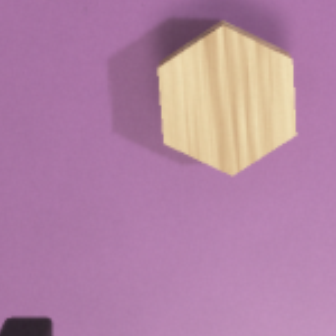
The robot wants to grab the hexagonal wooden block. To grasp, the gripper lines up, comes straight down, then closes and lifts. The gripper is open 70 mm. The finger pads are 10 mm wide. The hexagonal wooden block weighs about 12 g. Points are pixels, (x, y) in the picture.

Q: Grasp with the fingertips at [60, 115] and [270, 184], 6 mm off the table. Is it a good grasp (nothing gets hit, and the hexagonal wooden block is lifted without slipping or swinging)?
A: No.
